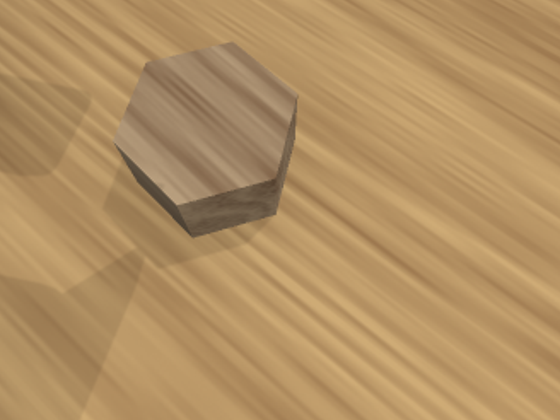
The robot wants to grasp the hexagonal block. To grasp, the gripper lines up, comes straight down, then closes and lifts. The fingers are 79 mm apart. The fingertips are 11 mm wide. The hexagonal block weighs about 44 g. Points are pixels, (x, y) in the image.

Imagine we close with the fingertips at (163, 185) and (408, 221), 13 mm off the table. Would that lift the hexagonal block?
No.
